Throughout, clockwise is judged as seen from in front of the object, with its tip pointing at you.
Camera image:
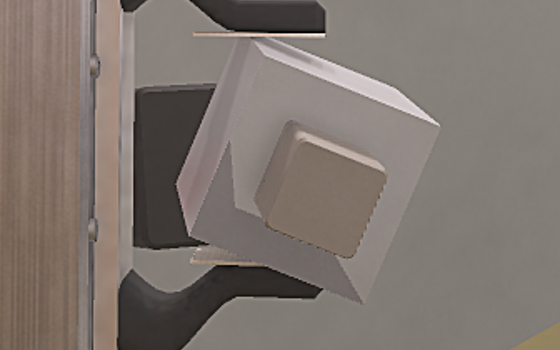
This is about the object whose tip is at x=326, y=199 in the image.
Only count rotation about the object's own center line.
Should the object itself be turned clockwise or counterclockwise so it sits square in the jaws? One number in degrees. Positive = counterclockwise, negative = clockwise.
21.6
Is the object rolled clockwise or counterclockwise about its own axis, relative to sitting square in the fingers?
Clockwise
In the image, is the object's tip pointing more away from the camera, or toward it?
Toward
